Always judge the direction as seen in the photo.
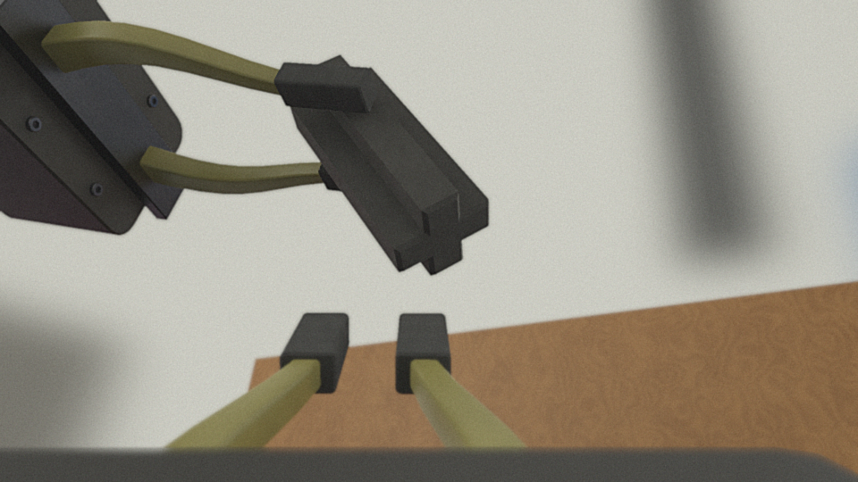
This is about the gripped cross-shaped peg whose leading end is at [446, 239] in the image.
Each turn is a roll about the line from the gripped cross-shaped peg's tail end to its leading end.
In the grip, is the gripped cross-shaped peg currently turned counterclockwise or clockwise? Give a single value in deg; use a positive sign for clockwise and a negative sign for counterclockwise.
+6.4

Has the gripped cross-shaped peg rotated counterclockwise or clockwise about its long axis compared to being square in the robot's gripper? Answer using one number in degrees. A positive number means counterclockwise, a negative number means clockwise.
-6.4
